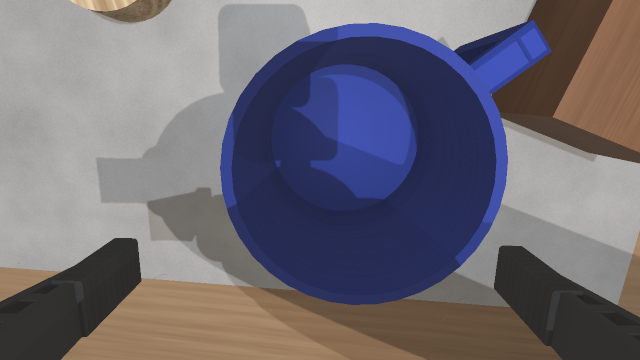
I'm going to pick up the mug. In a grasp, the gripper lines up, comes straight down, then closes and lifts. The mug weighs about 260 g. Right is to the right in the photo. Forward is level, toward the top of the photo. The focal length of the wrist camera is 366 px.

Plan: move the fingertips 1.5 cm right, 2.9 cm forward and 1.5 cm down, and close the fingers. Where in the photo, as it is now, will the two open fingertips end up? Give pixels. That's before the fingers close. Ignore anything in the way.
(199, 156) and (530, 162)

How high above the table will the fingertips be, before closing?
8.9 cm

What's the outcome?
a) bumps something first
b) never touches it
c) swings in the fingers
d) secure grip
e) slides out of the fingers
d

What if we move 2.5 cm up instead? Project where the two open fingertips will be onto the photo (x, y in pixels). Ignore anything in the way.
(90, 305) and (543, 314)

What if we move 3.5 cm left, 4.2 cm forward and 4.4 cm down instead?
(92, 113) and (365, 119)
